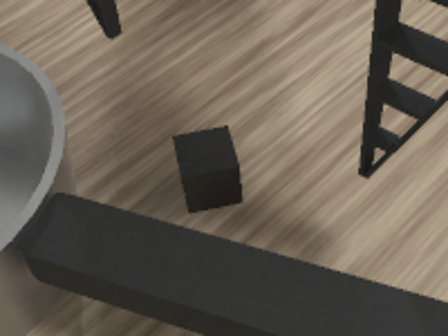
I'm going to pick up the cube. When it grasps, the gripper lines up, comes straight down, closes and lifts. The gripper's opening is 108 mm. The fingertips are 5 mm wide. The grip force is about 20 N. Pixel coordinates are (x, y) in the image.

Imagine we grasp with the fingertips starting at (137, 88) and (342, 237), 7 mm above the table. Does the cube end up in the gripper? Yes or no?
No
